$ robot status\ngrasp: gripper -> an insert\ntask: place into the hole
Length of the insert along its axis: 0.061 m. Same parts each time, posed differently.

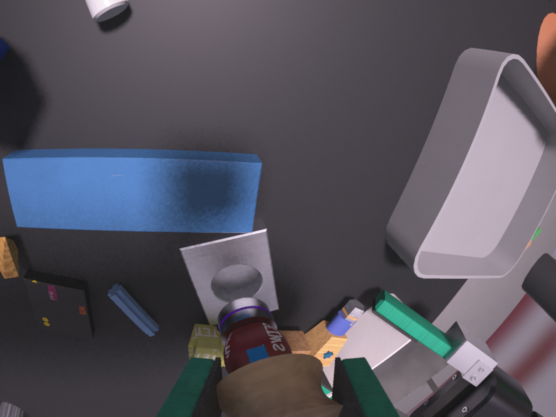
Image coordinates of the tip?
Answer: (243, 315)
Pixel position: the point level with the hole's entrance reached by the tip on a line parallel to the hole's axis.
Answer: (236, 287)

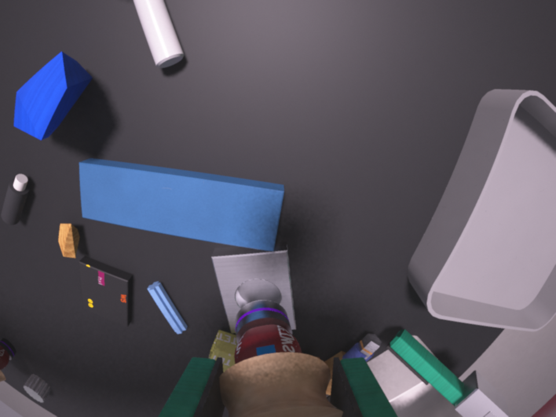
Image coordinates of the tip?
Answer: (261, 318)
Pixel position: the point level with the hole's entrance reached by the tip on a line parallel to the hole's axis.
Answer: (263, 284)

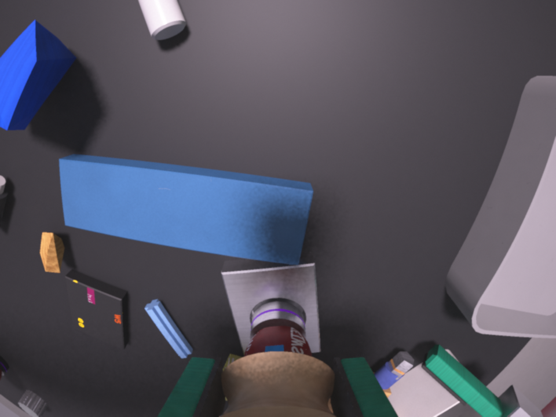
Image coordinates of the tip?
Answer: (278, 320)
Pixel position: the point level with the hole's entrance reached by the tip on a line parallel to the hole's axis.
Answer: (278, 319)

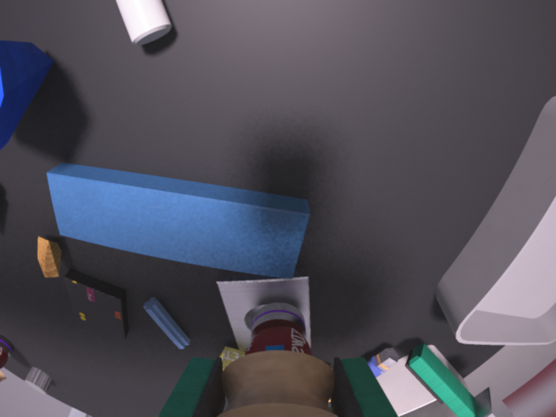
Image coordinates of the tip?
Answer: (278, 321)
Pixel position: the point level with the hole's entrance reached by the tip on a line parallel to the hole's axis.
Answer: (278, 315)

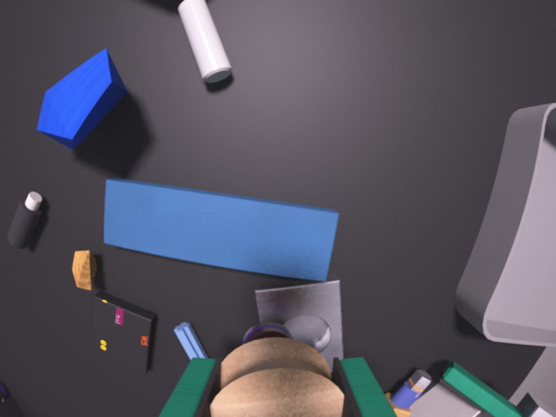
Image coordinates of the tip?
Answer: (267, 343)
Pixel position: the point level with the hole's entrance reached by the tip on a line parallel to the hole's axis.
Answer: (268, 338)

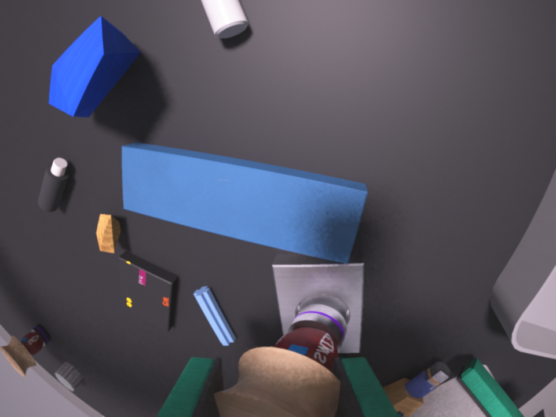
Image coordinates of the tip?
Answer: (321, 323)
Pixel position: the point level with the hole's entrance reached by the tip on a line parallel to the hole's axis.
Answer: (322, 316)
